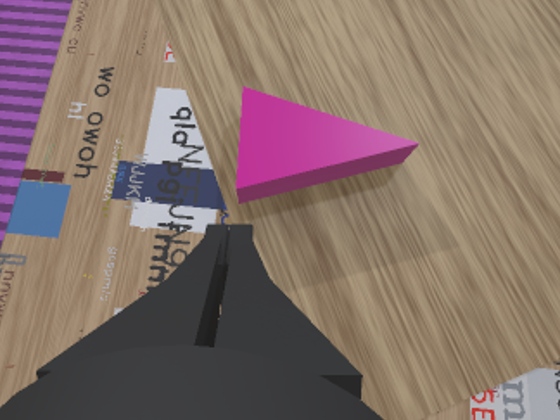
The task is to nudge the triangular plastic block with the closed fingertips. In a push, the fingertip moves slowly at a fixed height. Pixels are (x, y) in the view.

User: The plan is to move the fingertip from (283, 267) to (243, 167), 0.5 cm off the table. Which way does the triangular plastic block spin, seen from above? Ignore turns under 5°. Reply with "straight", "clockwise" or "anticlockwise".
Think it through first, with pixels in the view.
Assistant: In the view, it goes mostly up.
The center of mass is at (296, 148). Projected to the push's height, it's at (295, 155).
The push's line passes left of the center of mass.
Pushing up, left of the center of mass, turns it clockwise.
Answer: clockwise
